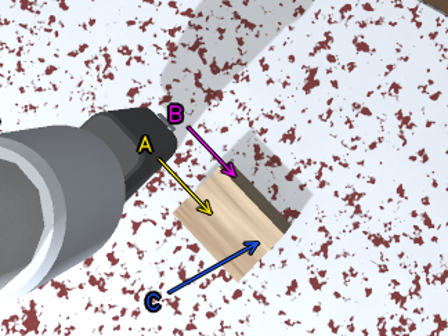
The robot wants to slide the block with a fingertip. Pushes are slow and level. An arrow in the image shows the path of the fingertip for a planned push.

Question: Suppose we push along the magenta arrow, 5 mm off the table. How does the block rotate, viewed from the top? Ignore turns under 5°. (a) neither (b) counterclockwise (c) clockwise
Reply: c
